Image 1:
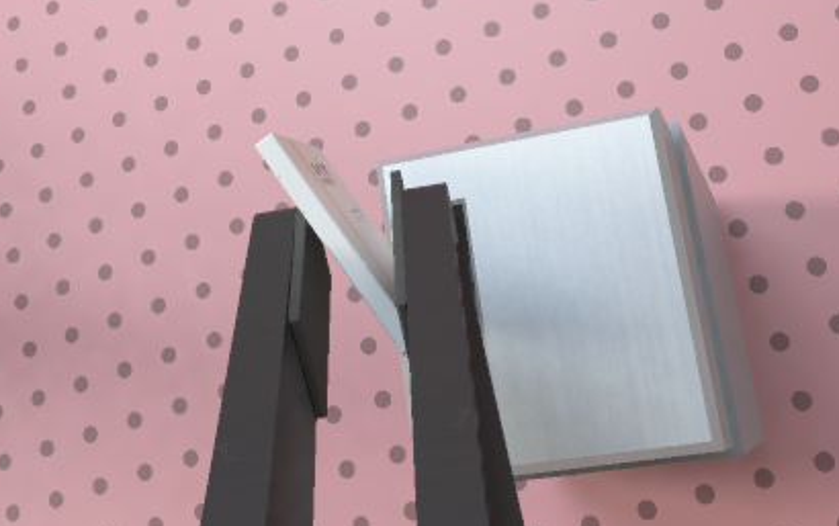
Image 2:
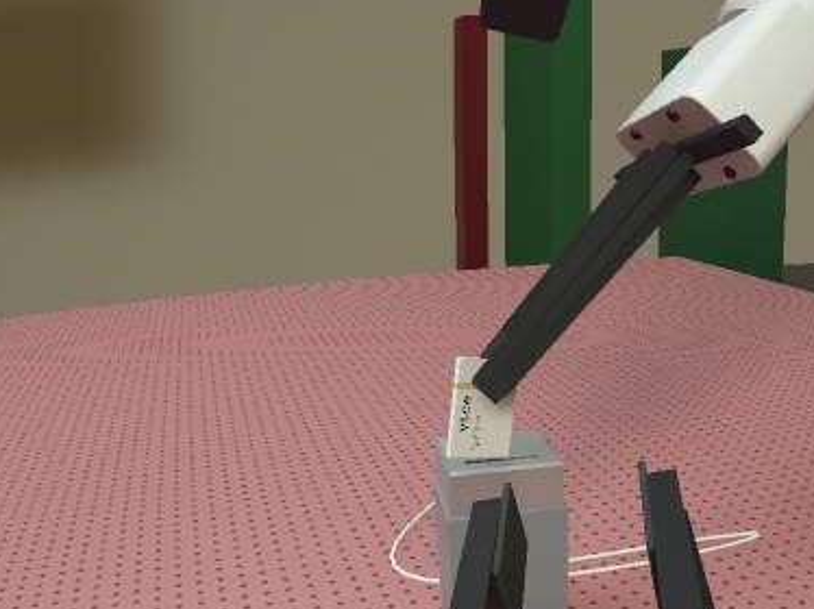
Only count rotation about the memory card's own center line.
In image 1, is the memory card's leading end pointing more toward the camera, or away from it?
away
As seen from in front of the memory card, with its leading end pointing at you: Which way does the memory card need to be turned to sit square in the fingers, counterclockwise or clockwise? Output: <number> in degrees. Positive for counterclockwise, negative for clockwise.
27
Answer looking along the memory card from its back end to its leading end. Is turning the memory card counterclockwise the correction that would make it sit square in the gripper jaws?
no
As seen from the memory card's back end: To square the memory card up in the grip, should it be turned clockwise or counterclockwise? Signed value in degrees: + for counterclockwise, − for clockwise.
-27
